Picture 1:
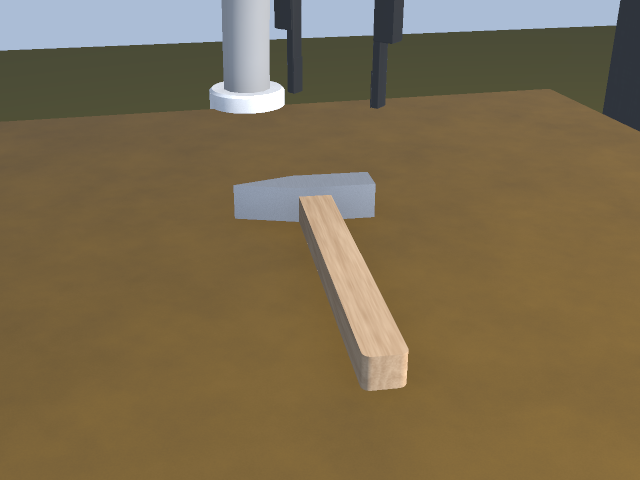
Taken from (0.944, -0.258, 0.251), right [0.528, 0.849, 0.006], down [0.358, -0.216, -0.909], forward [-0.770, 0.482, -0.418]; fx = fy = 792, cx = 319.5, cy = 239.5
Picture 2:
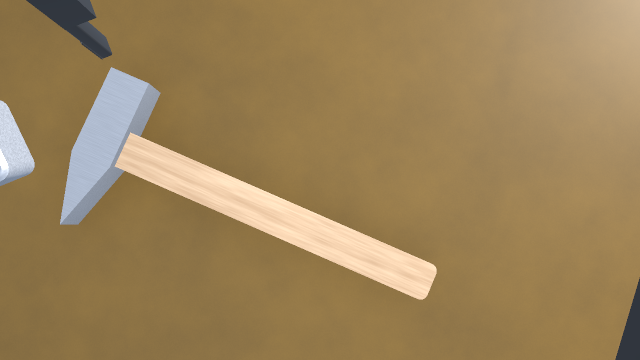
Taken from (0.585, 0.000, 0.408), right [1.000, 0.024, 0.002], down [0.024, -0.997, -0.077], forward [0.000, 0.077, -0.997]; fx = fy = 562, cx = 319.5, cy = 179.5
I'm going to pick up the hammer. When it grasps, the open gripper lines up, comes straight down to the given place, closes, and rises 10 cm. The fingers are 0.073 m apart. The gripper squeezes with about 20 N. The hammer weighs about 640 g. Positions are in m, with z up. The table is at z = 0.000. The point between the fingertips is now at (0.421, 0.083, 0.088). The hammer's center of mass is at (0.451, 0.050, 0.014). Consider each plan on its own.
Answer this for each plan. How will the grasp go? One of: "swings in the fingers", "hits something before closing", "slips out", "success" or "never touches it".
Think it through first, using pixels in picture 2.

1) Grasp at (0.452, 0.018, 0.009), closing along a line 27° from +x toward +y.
Open fingertips: (85, 216) and (178, 170)
Their height above the table: 0.009 m
Way in: a finger hits the hammer at (69, 207).
Answer: hits something before closing

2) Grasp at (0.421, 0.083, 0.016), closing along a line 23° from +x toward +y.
Open fingertips: (40, 119) and (138, 81)
Their height above the table: 0.016 m
Way in: a finger hits the hammer at (135, 84).
Answer: hits something before closing
